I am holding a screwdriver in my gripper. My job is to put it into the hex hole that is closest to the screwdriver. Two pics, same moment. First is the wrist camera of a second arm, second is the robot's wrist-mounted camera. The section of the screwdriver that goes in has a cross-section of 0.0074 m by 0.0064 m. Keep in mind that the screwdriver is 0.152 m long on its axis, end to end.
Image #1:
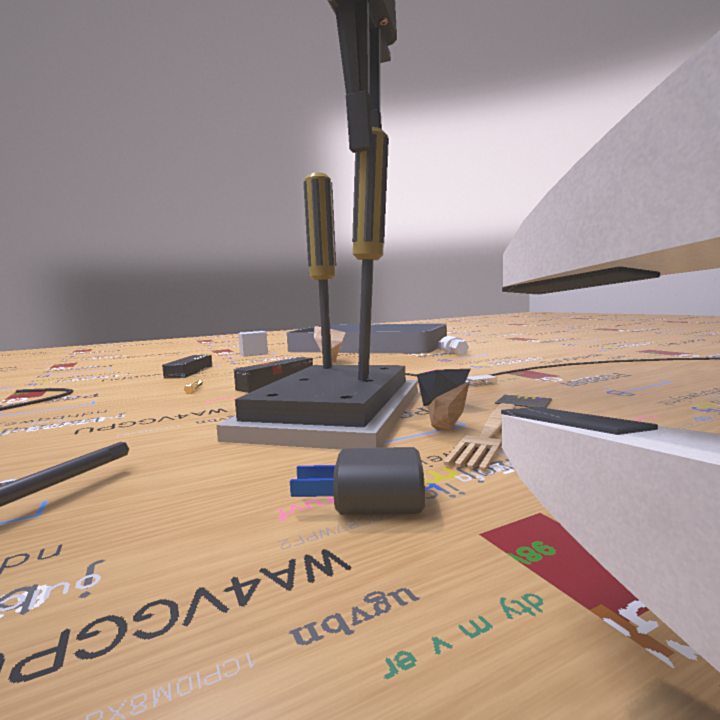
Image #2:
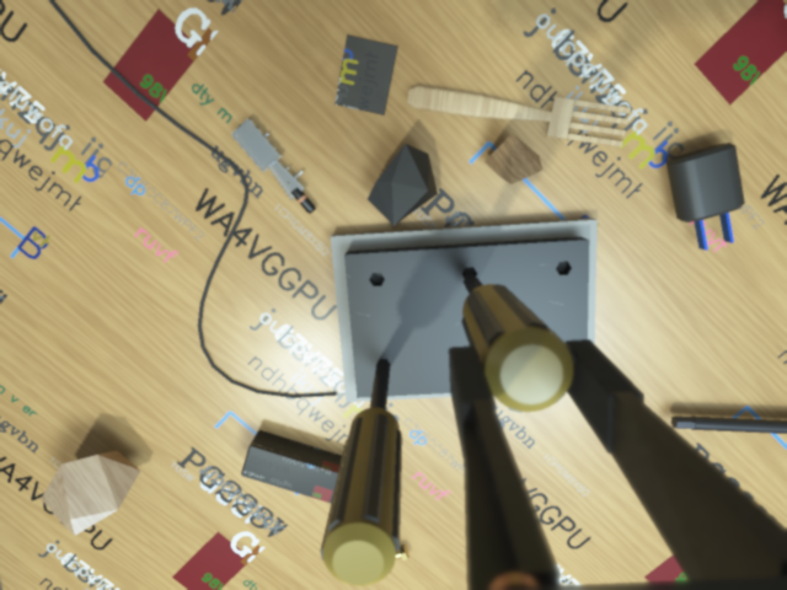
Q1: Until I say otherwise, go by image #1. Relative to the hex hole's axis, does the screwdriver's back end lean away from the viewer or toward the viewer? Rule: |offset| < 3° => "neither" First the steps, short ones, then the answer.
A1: If it were straight, the screwdriver would be seen about 79° from end-on
It's seen about 79° from end-on
Its back end leans 79 - 79 = 0°
Answer: neither
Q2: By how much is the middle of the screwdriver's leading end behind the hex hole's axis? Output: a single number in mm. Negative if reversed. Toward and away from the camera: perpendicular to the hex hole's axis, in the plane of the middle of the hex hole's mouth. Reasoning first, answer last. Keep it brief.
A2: Image #1: tip at (363, 379), hex hole at (368, 380)
Image #2: tip at (470, 280), hex hole at (469, 274)
Let g be the gap along the axis, d the offset away from image #1's camera, and s the offset to the right in image #1
s ≈ -3.2 mm
In image #1 it looks 0.8 mm out along the axis: 0.98 g + 0.2 d = 0.8
In image #2 it looks -1.3 mm across the axis (right is positive): -0.98 d + 0.18 s = -1.3
Solving: g = 0.7 mm, d = 0.7 mm
Answer: 0.7
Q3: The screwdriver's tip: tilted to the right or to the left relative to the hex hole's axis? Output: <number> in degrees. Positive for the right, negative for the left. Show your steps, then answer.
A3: Tip at (363, 379)
50 mm back along its center line: (366, 302)
If it were straight, that would be at (360, 302)
The difference has a component of 6.1 px to the right
At about 1.58 px/mm, that's 6.1 / 1.58 = 3.9 mm
Its back end leans asin(3.9 / 50) = 4° that way, so its tip points to the left
Answer: -4
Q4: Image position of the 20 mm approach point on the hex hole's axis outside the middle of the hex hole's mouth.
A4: (367, 350)
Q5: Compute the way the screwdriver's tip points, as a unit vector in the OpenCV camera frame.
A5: [-0.04, 0.99, 0.15]
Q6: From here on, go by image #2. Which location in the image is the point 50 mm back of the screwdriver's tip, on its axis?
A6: (481, 297)
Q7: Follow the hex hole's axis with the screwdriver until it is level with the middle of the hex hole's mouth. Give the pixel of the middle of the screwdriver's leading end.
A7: (470, 280)
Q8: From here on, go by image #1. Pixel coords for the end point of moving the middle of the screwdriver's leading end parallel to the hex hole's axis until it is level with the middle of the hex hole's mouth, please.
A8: (363, 380)
